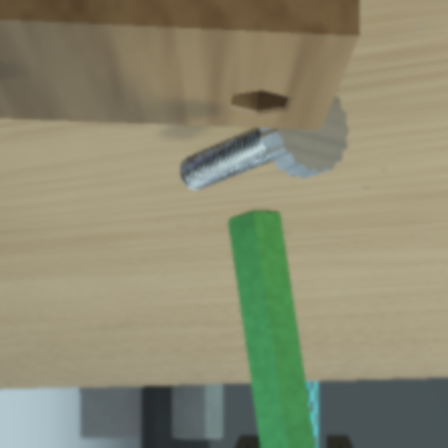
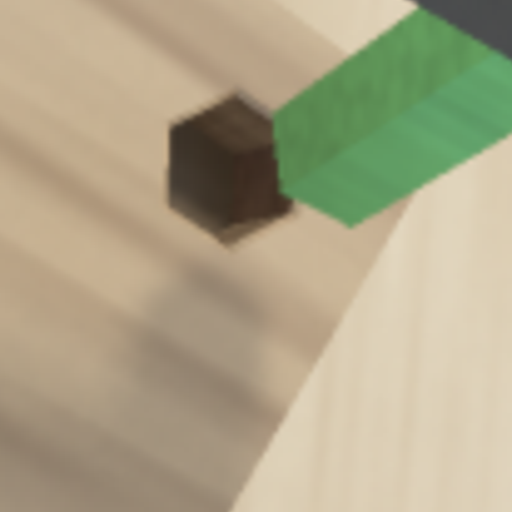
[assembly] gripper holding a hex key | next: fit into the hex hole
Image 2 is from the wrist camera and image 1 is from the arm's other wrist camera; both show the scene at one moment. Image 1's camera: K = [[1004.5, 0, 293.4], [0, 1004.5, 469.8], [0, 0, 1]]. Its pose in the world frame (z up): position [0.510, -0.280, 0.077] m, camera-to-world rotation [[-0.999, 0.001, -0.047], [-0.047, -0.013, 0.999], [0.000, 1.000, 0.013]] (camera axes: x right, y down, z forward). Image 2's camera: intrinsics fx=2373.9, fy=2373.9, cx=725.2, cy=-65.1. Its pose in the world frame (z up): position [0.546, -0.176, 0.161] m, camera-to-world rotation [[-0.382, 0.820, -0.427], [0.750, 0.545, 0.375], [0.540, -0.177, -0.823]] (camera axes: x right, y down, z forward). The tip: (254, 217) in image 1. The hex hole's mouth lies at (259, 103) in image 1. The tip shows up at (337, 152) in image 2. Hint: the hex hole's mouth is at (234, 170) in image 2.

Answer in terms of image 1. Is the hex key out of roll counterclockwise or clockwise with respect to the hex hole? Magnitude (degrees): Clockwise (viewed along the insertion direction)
6 degrees counterclockwise

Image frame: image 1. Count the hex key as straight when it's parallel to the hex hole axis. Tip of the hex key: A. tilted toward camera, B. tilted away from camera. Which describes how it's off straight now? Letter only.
B

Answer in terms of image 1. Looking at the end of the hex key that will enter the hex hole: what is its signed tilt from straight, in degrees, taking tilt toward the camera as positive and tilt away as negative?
-4°

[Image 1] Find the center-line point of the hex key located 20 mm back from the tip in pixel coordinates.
(274, 356)

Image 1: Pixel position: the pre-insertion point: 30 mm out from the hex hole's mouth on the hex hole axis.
(259, 315)

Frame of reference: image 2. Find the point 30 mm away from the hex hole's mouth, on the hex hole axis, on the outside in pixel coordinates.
(458, 111)

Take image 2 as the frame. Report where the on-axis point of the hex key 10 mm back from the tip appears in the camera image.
(416, 101)

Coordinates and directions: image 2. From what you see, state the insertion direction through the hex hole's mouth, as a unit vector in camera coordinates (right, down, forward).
[-0.54, 0.18, 0.82]

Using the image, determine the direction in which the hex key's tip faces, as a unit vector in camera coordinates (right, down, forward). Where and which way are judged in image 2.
[-0.53, 0.33, 0.78]

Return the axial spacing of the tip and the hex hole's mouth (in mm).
16.2

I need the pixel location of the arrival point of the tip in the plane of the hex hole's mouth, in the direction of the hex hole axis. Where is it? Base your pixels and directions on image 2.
(227, 180)

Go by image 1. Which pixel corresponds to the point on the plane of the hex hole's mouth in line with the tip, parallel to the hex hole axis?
(254, 102)
